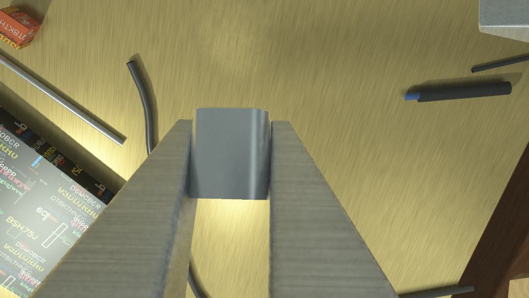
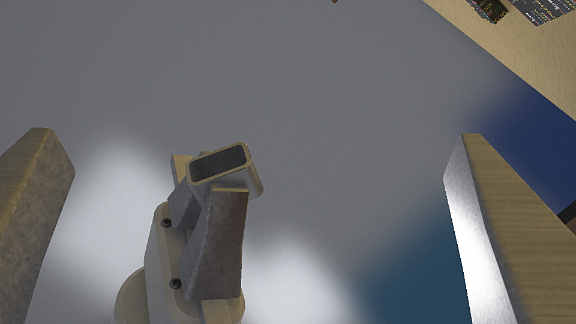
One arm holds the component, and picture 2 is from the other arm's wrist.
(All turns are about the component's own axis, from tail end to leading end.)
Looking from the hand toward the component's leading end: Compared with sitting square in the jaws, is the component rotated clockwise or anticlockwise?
anticlockwise

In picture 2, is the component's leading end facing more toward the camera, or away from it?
toward

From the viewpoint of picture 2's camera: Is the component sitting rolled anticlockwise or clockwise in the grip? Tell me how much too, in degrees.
clockwise, 2.3 degrees

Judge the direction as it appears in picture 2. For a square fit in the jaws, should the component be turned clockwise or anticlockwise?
anticlockwise
